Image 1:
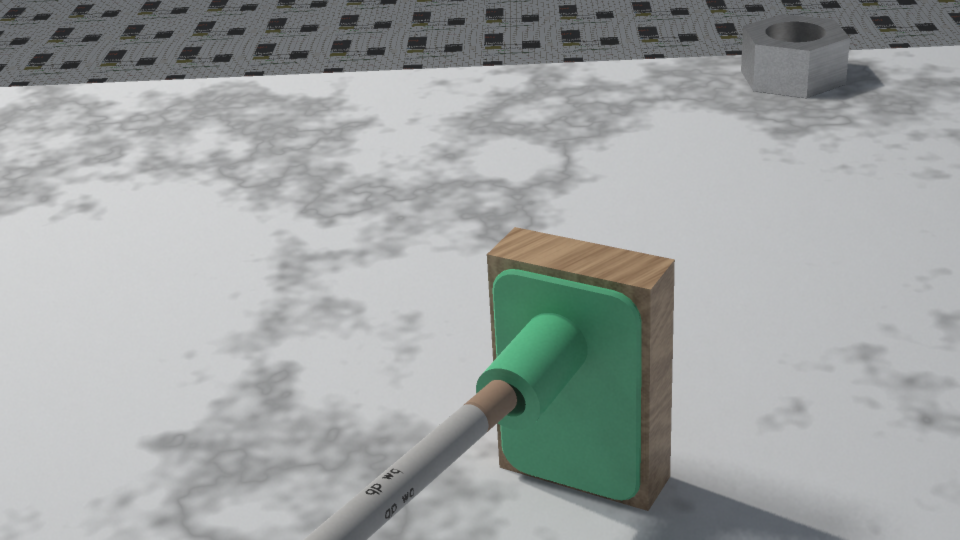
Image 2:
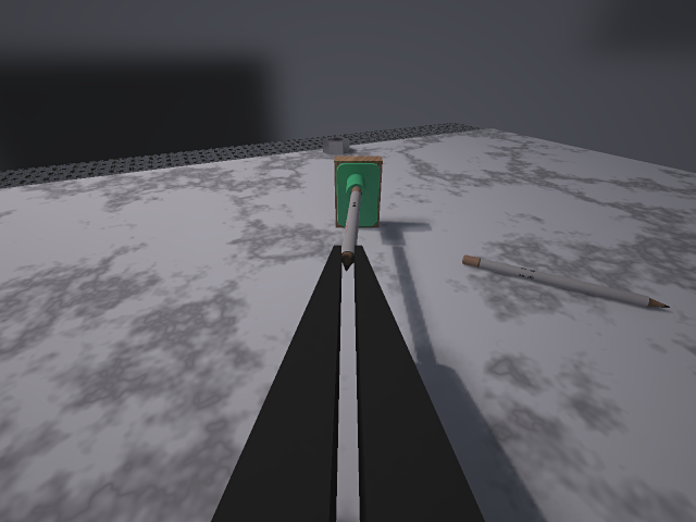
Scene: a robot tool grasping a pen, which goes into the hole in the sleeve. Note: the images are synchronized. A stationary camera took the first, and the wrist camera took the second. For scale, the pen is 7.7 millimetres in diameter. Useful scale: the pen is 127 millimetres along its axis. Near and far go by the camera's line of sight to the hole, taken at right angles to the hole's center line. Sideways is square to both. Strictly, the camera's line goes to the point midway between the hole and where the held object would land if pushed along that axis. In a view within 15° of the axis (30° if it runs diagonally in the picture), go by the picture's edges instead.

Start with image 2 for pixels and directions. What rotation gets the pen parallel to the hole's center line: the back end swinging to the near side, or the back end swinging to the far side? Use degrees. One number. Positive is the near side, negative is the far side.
-5.0
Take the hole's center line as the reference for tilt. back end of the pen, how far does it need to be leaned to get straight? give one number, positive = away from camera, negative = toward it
+5.0°
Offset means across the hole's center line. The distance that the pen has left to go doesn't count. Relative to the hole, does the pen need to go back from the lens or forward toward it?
Back from the lens, 2.7 mm.
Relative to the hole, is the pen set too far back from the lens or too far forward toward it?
Too far forward toward the lens, 2.7 mm.
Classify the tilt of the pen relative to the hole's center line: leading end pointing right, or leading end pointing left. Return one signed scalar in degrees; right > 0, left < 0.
3.1
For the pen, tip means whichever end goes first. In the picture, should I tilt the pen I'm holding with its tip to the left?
Yes
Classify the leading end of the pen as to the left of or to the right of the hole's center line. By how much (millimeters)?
0.3 mm right
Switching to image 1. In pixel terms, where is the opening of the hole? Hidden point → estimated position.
[507, 399]
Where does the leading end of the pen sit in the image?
[504, 393]
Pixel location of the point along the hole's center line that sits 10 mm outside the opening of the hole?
[486, 424]
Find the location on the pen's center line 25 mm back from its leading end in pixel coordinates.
[440, 448]
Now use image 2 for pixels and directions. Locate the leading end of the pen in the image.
[356, 190]
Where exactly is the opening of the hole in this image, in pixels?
[356, 193]
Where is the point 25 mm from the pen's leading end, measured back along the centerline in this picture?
[355, 200]
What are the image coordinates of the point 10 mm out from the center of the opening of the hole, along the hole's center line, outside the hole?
[356, 198]
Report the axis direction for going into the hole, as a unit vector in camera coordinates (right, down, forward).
[0.00, -0.54, 0.84]
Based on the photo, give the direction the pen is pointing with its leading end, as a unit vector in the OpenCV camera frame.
[0.06, -0.47, 0.88]
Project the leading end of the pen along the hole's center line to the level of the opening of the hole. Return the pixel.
[356, 190]
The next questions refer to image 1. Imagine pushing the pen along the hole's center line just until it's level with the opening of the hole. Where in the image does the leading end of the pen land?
[507, 389]
